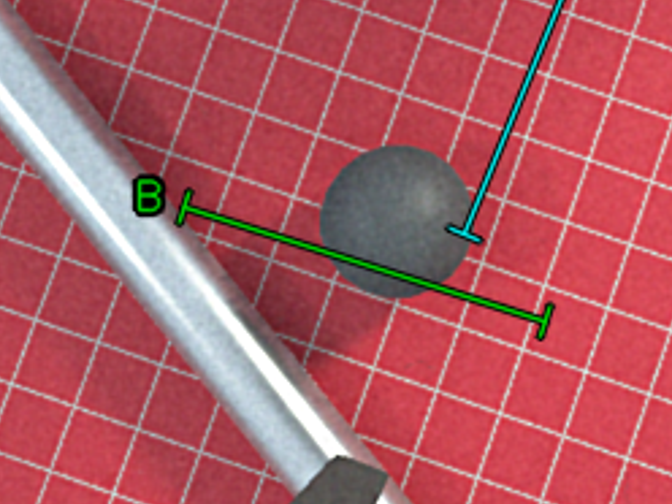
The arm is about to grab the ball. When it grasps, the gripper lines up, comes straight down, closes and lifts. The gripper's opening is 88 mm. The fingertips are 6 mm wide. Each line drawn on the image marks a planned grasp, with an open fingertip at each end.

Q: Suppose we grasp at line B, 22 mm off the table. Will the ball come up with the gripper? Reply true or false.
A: false
